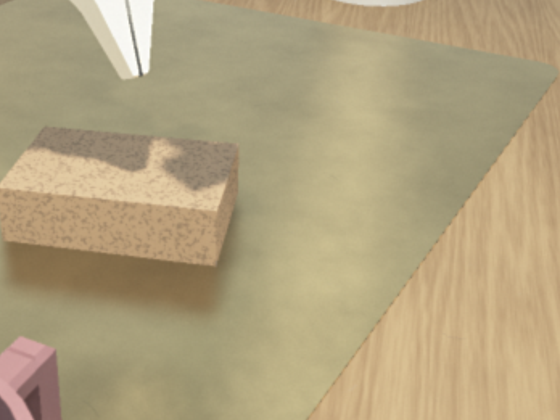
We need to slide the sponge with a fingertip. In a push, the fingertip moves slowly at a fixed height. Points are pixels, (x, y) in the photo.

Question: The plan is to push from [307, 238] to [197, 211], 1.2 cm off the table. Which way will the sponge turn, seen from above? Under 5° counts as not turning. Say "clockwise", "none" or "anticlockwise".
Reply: none
